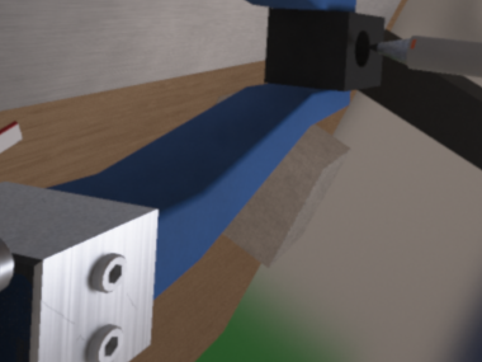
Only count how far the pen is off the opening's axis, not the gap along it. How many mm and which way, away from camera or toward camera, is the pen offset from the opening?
3.4 mm toward the camera.
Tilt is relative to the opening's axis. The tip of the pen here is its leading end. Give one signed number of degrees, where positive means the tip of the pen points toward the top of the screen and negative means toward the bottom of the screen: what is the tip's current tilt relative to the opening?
2.2
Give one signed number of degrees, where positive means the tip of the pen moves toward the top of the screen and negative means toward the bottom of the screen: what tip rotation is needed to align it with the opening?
-2.2
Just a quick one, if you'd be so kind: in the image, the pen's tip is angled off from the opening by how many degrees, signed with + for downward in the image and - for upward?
-2.2°
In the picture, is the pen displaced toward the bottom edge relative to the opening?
No
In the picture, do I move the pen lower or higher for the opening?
Move it lower in the picture.
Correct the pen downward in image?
Yes
